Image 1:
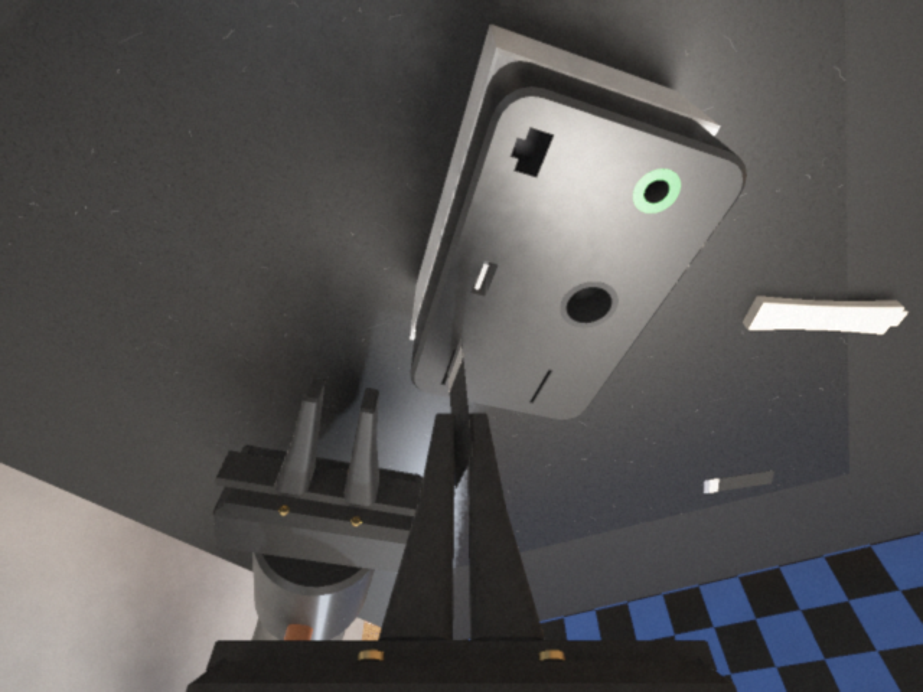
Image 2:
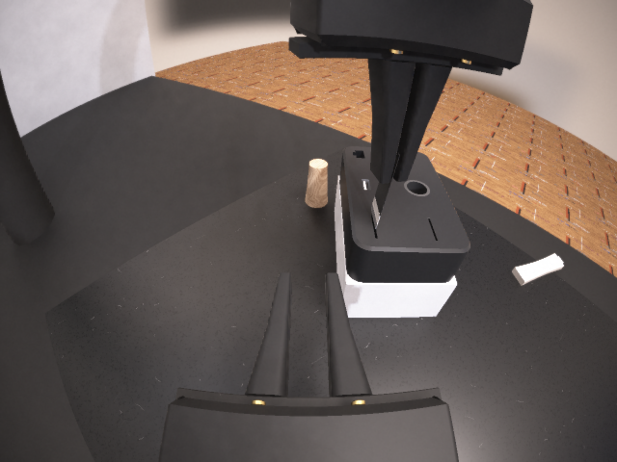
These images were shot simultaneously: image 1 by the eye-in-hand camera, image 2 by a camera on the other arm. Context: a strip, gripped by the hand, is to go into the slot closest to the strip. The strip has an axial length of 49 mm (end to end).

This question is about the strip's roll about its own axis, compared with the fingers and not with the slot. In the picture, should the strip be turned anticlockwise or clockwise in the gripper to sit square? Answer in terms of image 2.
anticlockwise
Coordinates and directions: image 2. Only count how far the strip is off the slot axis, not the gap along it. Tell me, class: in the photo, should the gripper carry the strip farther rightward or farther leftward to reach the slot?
It should carry it farther rightward.
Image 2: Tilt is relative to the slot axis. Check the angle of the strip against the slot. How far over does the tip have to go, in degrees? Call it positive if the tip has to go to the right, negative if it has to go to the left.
+4°
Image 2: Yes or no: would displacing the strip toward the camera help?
Yes
